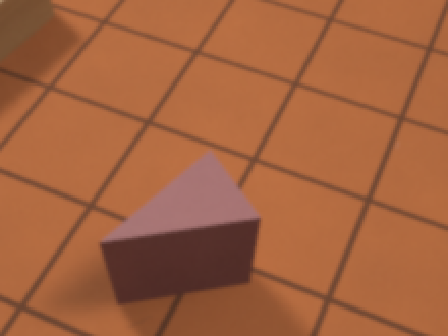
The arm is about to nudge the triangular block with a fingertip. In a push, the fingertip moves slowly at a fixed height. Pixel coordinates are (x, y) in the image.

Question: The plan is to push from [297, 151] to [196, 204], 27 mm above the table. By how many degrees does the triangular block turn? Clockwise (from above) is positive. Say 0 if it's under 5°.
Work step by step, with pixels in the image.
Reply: In the image, it goes mostly left.
The center of mass is at [192, 238]. Projected to the push's height, it's at [192, 227].
The push's line passes above the center of mass.
Pushing left, above the center of mass, turns it counterclockwise.
Answer: -14
